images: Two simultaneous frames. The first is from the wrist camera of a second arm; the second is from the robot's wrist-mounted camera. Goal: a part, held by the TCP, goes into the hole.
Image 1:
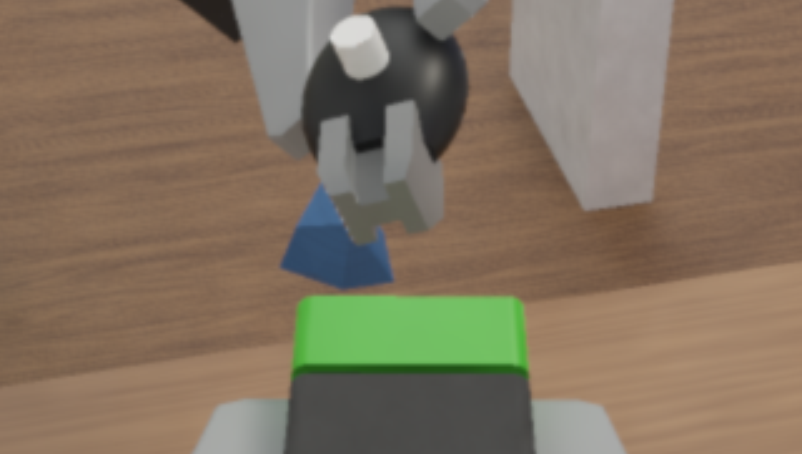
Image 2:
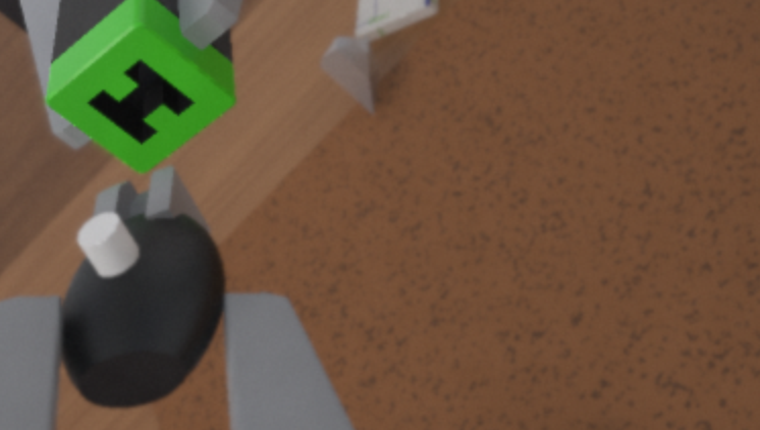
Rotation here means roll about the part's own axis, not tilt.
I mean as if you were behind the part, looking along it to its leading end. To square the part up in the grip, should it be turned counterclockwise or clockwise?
clockwise
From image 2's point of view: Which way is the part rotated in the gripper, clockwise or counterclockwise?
counterclockwise
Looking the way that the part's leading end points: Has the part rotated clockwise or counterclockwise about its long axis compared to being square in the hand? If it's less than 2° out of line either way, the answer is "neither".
counterclockwise
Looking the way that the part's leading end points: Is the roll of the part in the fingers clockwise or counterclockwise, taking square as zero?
counterclockwise
